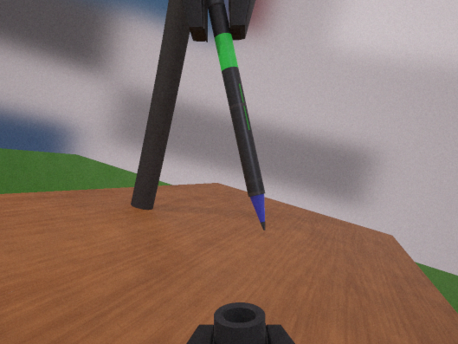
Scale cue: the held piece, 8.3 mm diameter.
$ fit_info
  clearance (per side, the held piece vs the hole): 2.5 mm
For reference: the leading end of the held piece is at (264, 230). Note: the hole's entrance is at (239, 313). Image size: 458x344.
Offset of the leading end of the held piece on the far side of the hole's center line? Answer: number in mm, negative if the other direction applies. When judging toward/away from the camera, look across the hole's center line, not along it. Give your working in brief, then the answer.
Leading end at (264, 230), hole at (239, 313)
Gap along the axis ≈ 27.6 mm
Pushed straight in, it lands at (264, 285)
Its miss has a component of 27.8 px to the far side
Scale that way ≈ 0.98 px/mm
Offset = 27.8 / 0.98 = 28.4 mm
Answer: 28.4
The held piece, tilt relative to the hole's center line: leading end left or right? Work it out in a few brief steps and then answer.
Leading end at (264, 230)
50 mm back along its center line: (242, 128)
If it were straight, that would be at (263, 124)
The difference has a component of 21.1 px left
At about 2.13 px/mm, that's 21.1 / 2.13 = 9.9 mm
Its back end leans asin(9.9 / 50) = 11° that way, so its leading end points right
Answer: Right
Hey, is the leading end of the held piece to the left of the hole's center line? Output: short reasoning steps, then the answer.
Leading end at (264, 230), hole at (239, 313)
Gap along the axis ≈ 27.6 mm
Pushed straight in, it lands at (264, 285)
Its miss has a component of 25.5 px right
Scale that way ≈ 2.24 px/mm
Offset = 25.5 / 2.24 = 11.4 mm
Answer: No
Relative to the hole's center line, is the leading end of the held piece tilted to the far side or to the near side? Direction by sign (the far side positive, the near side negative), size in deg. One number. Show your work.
If it were straight, the held piece would be seen about 77° from end-on
It's seen about 83° from end-on
Its back end leans 83 - 77 = 6° to the far side, so its leading end points to the near side
Answer: -6
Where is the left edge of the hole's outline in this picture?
(223, 313)
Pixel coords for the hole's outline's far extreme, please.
(240, 305)
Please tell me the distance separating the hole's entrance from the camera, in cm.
13.8 cm
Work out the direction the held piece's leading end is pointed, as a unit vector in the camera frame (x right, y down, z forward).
[0.21, 0.98, 0.01]
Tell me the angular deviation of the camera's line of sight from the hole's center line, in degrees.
63 degrees
